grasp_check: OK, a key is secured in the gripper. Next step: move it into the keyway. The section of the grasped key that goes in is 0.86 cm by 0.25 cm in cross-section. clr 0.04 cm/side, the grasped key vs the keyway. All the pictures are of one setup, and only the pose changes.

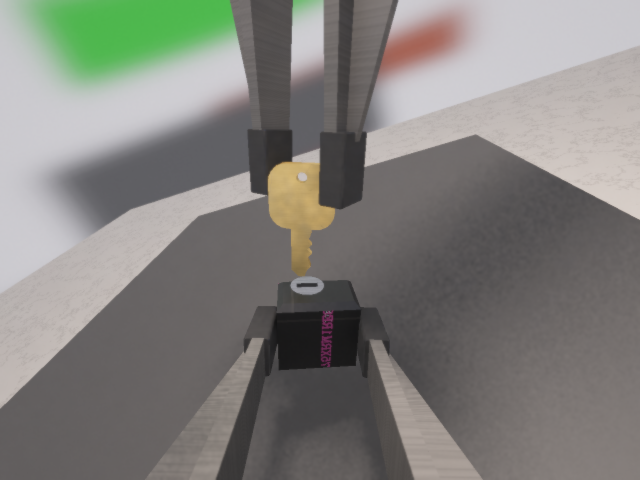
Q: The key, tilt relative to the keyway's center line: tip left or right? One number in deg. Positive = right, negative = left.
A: 0
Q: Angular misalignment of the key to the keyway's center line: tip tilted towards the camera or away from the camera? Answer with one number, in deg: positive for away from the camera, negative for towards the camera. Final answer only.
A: 0
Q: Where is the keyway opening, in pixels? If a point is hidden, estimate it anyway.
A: x=307, y=285
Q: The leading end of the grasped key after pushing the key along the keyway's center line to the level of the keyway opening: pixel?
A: x=301, y=285

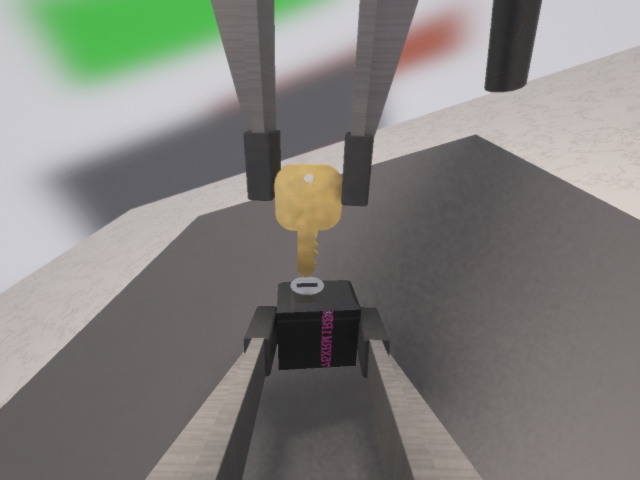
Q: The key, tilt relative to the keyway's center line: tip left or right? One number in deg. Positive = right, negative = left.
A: 0
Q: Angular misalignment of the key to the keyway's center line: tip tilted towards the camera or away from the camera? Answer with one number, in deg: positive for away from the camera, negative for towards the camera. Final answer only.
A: 0
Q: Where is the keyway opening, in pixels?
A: x=307, y=285
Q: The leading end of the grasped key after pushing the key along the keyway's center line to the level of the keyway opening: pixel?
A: x=307, y=285
